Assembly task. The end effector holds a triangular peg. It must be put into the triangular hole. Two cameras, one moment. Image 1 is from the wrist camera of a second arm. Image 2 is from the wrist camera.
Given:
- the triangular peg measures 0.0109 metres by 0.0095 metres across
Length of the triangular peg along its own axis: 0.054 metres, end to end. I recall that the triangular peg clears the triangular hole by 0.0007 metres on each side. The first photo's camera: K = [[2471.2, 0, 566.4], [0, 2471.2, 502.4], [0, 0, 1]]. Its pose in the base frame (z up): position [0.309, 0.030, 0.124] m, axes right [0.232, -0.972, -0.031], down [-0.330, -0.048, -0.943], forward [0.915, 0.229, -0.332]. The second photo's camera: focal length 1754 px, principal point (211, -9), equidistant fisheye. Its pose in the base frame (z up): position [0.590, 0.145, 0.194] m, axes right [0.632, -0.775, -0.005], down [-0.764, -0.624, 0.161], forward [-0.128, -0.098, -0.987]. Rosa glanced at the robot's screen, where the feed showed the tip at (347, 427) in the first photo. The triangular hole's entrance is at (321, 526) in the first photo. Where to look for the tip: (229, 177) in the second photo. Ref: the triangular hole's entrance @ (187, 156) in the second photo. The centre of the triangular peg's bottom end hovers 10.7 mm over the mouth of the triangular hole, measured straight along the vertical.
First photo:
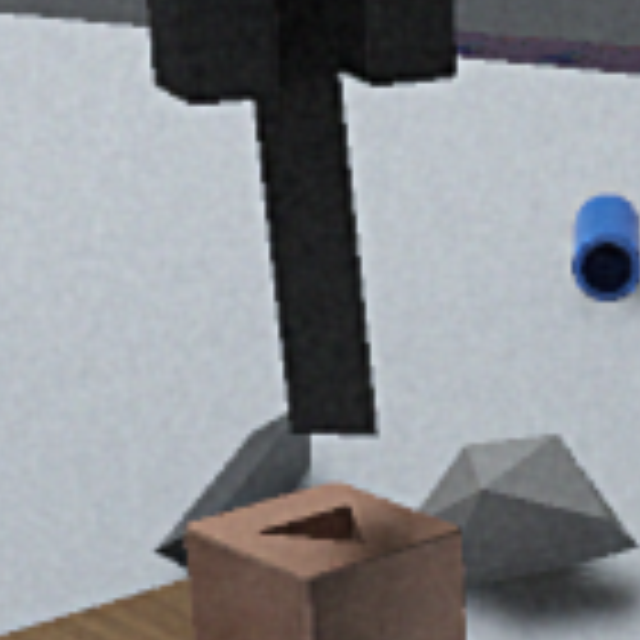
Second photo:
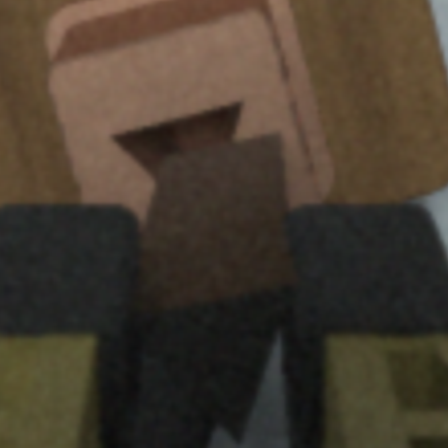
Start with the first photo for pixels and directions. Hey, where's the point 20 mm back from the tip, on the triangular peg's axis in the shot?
(328, 250)
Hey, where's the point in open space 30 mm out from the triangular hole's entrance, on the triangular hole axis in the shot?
(304, 264)
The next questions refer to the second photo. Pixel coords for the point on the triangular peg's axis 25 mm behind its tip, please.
(225, 240)
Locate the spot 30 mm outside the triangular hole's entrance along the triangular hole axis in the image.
(180, 251)
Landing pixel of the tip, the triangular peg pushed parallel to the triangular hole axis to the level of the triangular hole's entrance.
(229, 148)
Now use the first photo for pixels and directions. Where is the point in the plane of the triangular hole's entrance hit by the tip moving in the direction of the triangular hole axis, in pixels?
(352, 518)
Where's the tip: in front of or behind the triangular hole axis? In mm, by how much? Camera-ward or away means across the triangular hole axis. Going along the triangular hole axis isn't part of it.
2 mm behind
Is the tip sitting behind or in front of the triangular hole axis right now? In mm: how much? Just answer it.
2 mm behind
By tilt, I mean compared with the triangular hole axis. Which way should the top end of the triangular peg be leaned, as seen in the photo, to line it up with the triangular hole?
Right
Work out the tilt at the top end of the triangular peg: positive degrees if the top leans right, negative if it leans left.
-2°
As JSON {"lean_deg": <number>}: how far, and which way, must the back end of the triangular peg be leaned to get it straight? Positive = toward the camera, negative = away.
{"lean_deg": 4}
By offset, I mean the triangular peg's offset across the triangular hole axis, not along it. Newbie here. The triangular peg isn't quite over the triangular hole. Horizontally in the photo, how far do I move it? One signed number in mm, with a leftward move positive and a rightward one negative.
+4 mm
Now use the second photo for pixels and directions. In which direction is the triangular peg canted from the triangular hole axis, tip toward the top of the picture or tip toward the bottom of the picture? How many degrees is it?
4° down
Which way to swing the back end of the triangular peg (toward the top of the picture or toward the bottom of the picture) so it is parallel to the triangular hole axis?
Down
